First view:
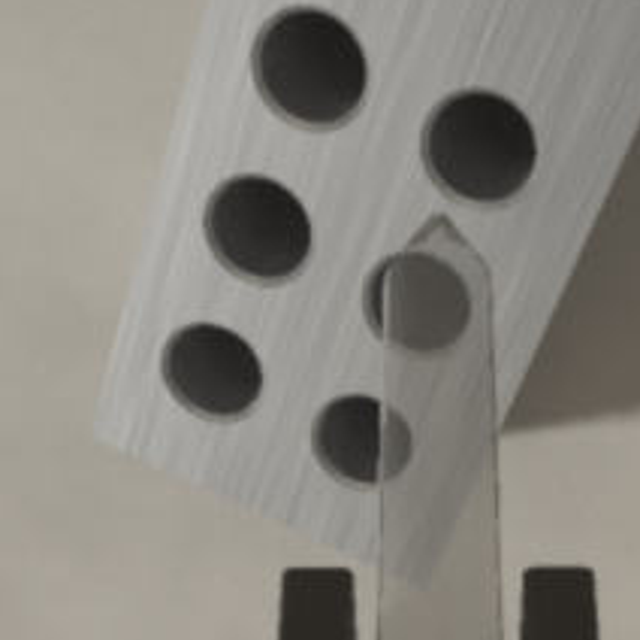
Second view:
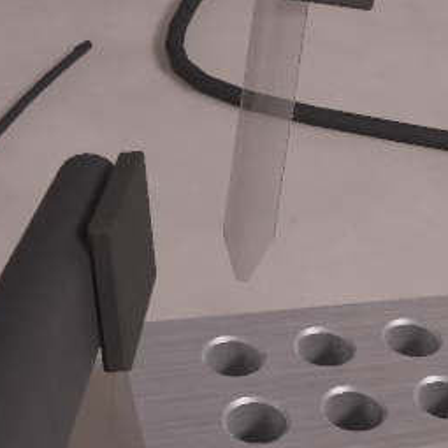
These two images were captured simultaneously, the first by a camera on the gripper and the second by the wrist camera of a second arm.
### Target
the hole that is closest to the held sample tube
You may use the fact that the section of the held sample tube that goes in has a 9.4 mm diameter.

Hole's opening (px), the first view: [480, 150]
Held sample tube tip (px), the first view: [438, 224]
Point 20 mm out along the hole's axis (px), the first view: [429, 232]
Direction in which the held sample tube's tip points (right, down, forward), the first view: [0.00, -0.79, 0.62]
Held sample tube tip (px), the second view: [241, 280]
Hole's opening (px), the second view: [233, 355]
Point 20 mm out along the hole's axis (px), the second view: [241, 266]
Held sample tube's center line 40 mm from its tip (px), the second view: [273, 61]
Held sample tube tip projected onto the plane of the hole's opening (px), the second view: [235, 354]
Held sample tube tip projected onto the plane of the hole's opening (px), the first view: [481, 155]

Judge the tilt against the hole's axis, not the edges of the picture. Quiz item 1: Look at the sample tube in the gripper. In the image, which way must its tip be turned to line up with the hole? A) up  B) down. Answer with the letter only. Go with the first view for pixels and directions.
B

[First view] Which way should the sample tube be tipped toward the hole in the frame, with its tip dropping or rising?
dropping

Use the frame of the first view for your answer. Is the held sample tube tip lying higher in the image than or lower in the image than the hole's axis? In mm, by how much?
Lower, 0.5 mm

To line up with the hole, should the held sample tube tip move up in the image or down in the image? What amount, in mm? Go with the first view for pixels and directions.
Up, 0.5 mm

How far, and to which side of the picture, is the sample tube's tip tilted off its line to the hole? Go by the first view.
13.8° to the left

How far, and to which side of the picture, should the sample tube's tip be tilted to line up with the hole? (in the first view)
13.8° to the right
